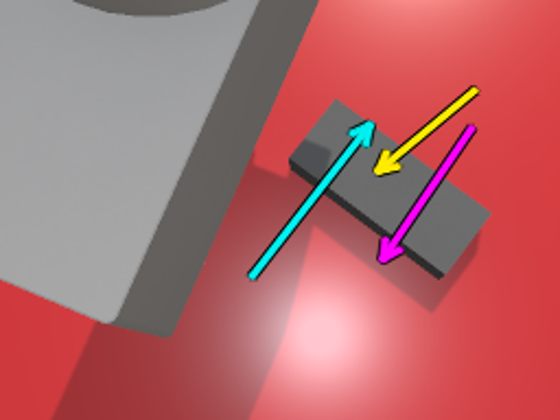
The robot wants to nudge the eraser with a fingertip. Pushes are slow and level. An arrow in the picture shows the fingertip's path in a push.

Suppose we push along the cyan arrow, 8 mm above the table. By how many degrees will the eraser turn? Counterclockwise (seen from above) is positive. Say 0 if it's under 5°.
-46
